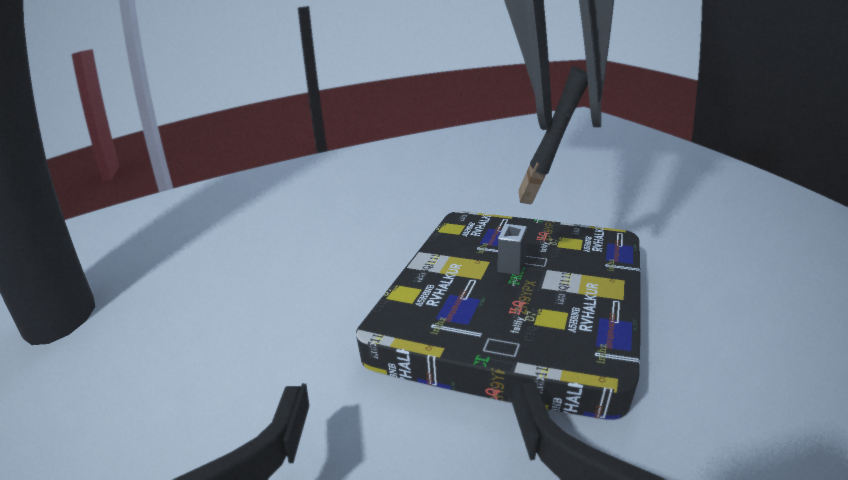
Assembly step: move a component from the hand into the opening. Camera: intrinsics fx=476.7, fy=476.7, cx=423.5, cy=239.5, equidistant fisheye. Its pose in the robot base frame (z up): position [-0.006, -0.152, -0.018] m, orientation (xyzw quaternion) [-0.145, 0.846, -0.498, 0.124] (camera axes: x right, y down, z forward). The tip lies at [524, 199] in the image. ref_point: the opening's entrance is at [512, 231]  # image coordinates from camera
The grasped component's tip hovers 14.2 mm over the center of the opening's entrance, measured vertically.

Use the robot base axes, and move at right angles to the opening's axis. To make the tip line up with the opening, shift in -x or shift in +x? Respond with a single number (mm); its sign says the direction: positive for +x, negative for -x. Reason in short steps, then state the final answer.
Move right ≈ -4.1 mm, along [-0.98, -0.19, 0.00]
Move away from the camera ≈ 0.7 mm, along [0.19, -0.98, 0.00]
x: -4.1 × -0.98 + 0.7 × 0.19 = 4.2 mm
Answer: 4.2
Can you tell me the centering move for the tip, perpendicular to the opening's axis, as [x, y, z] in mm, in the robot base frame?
[4.2, 0.1, 0.0]
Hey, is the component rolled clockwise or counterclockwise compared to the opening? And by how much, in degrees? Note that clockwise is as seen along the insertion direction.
16 degrees counterclockwise
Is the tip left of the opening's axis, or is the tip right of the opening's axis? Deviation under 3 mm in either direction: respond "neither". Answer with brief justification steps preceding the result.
Tip at [524, 199], opening at [512, 231]
Gap along the axis ≈ 14.2 mm
Pushed straight in, it lands at [523, 233]
Its miss has a component of 10.6 px right
Scale that way ≈ 2.56 px/mm
Offset = 10.6 / 2.56 = 4.1 mm
Answer: right
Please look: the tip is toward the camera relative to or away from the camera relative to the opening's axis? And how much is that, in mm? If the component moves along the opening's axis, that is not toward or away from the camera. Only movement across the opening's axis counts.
0.7 mm toward
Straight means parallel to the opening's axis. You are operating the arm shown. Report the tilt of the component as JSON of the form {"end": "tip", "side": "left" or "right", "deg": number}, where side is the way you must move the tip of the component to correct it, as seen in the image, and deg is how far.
{"end": "tip", "side": "right", "deg": 21}
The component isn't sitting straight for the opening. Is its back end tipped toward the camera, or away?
Toward
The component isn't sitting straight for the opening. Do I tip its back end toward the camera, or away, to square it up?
Away
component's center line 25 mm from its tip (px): [550, 141]
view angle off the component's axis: 64 degrees
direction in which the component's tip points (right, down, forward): [-0.28, 0.77, 0.57]
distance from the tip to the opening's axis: 4.2 mm
